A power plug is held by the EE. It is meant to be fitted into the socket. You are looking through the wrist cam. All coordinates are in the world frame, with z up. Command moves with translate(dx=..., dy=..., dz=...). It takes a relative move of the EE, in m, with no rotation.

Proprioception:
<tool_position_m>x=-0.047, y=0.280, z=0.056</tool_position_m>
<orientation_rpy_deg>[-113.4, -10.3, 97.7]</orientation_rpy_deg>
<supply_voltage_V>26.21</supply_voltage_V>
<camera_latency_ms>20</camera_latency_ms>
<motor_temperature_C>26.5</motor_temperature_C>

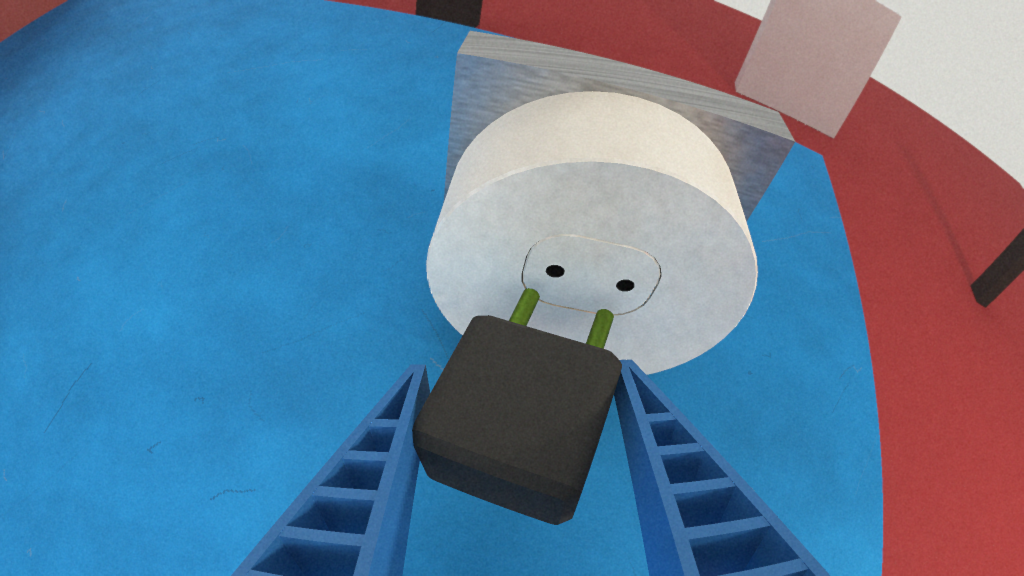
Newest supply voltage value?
26.21 V
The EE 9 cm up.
translate(dx=0.000, dy=0.000, dz=0.090)
